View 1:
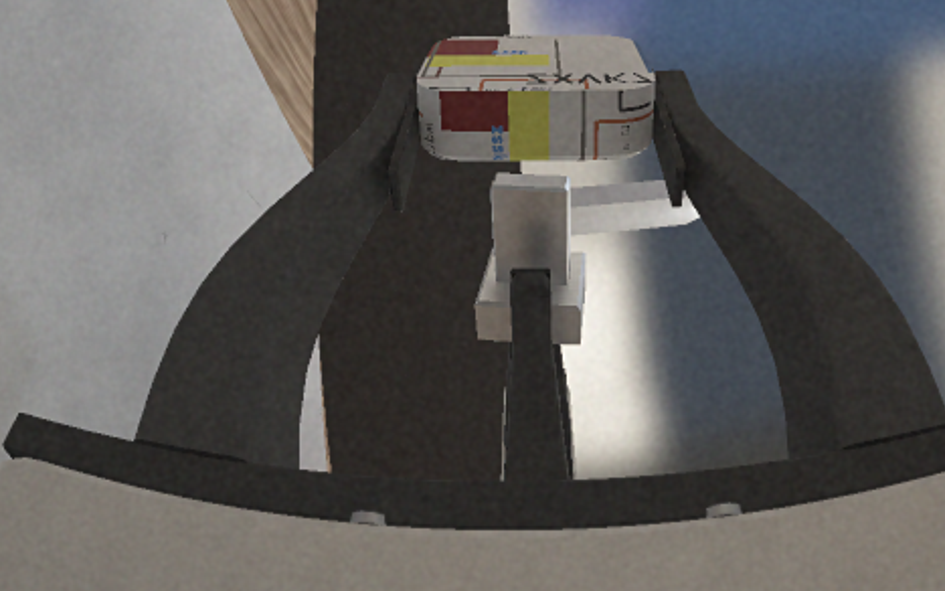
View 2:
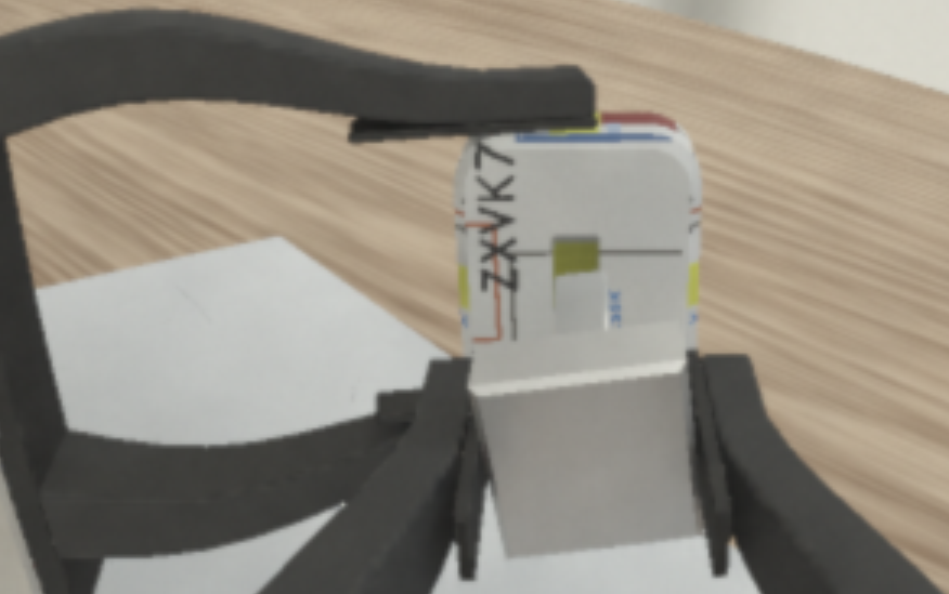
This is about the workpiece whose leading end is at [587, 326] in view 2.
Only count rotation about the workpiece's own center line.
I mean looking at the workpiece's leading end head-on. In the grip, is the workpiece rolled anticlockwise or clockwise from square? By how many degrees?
7 degrees clockwise
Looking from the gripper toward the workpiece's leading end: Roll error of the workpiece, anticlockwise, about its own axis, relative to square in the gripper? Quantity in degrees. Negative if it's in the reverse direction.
7
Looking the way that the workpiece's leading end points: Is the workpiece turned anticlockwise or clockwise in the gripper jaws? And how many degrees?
7 degrees anticlockwise
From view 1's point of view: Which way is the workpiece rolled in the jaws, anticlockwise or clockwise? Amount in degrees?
7 degrees clockwise
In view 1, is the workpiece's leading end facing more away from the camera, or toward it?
toward
